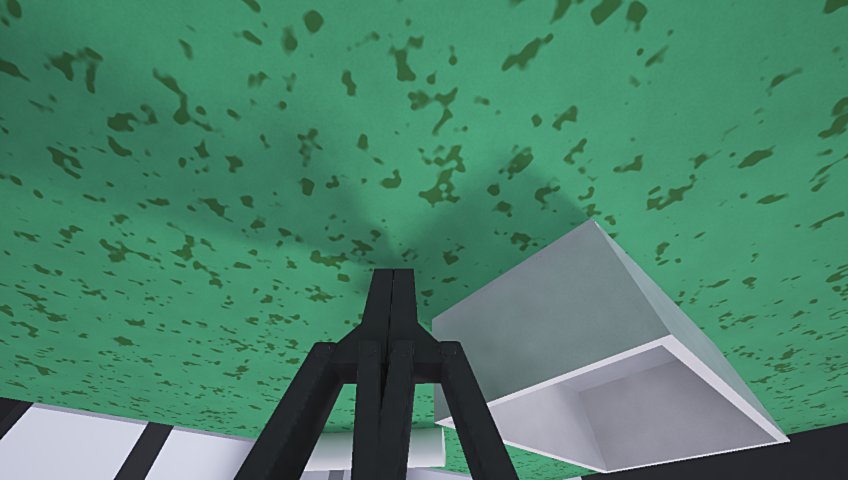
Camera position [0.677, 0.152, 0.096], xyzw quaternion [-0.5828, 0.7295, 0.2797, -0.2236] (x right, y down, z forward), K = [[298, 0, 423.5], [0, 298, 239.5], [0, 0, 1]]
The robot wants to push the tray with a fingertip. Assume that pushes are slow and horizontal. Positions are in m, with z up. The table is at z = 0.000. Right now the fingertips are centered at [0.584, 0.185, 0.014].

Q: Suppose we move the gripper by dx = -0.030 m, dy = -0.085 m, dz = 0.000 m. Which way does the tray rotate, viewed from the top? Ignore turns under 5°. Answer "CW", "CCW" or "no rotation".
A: CW
